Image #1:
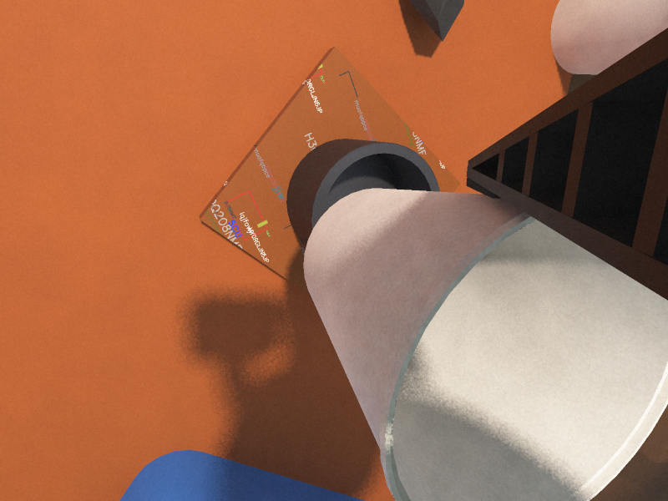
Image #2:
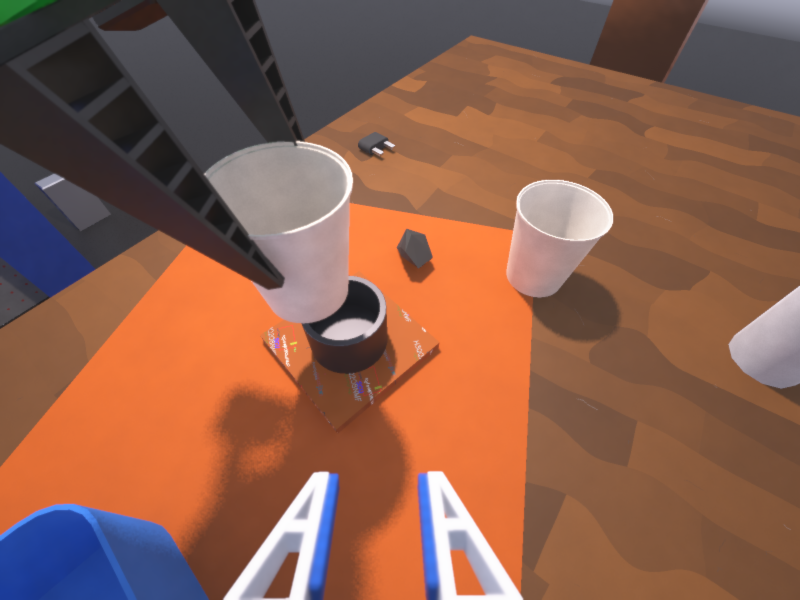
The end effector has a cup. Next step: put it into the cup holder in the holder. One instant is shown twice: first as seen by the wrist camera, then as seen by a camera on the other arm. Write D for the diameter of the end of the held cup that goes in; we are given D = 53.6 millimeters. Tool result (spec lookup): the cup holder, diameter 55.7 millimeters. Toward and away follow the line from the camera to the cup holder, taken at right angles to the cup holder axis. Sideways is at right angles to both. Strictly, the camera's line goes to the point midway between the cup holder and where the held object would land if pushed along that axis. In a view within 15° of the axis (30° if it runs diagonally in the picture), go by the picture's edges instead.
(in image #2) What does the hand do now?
Shift the cup 21 mm to the right. Then slide it straight in.

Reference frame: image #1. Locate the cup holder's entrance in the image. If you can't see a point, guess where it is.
(380, 216)

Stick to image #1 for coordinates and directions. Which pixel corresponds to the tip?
(371, 258)

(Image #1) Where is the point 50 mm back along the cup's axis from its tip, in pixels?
(451, 313)

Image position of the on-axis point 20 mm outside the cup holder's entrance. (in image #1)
(402, 226)

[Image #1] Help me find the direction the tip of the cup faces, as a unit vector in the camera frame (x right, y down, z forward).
[-0.35, -0.28, 0.89]

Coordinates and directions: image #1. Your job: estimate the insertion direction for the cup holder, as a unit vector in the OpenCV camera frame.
[-0.35, -0.28, 0.89]

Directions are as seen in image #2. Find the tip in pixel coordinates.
(308, 290)

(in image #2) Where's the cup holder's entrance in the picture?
(343, 308)

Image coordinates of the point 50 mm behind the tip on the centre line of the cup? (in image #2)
(291, 235)

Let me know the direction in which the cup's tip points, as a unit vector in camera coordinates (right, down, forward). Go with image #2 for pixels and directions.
[-0.01, 0.60, 0.80]

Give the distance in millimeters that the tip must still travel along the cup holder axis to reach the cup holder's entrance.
30 mm

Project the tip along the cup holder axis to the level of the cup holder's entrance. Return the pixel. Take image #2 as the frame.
(316, 315)

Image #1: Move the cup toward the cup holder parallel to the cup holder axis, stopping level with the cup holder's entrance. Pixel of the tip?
(342, 238)

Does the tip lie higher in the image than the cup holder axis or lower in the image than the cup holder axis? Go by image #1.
Lower

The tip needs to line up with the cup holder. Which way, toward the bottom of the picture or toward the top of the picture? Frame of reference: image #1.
Up
